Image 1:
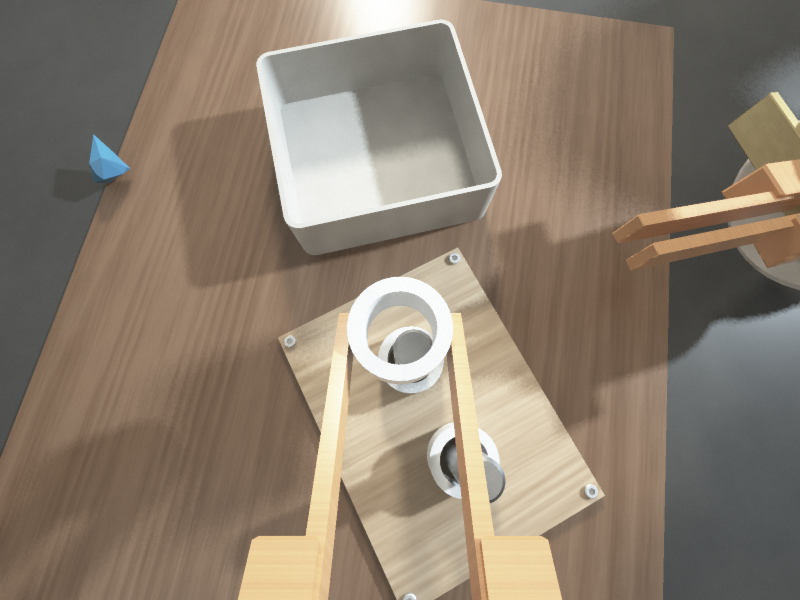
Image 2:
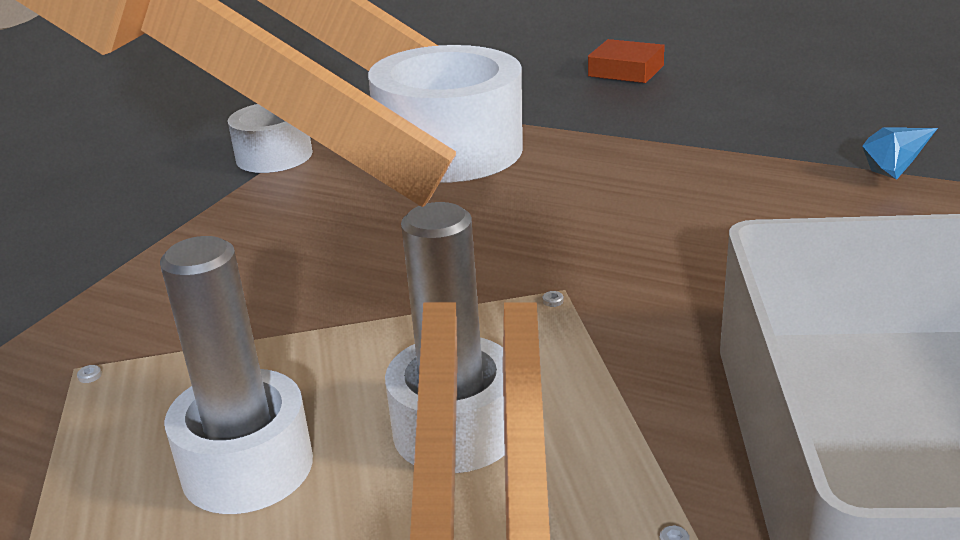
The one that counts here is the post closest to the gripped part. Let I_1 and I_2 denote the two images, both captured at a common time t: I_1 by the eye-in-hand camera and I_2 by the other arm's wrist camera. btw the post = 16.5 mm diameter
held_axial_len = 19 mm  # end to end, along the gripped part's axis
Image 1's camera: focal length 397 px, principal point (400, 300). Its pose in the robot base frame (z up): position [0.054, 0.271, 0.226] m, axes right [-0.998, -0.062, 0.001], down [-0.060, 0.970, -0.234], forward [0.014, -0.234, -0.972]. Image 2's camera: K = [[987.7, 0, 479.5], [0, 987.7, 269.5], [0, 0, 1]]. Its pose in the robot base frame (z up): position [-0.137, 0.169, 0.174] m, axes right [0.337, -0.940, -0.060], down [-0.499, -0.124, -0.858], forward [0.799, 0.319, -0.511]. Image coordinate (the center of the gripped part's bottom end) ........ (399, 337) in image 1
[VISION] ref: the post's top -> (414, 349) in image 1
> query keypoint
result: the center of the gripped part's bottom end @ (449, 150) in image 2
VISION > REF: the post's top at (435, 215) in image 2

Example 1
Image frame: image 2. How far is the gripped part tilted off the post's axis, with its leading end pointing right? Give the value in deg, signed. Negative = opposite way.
-1.4
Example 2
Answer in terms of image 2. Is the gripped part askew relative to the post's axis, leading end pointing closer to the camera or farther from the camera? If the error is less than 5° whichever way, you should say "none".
none
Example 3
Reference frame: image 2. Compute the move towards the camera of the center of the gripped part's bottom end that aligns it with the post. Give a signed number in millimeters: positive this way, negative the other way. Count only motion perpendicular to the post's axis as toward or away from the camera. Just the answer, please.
4.3
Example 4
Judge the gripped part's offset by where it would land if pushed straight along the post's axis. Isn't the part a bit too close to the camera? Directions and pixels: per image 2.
No
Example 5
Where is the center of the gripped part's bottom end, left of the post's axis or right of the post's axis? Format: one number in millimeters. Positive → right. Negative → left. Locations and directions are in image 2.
4.4
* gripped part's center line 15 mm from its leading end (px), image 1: (399, 329)
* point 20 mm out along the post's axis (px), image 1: (416, 342)
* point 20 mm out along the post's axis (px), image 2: (428, 135)
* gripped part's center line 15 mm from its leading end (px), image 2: (445, 88)
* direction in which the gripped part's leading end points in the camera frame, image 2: [0.03, 0.86, 0.52]
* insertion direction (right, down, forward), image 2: [0.06, 0.86, 0.51]
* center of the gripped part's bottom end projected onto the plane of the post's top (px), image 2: (453, 205)
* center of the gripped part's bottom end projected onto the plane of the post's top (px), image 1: (399, 342)
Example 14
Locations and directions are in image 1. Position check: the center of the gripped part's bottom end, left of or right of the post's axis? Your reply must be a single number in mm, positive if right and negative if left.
-5.6
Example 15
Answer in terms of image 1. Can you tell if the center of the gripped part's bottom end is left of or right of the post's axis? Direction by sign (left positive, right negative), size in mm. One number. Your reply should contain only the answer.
5.6
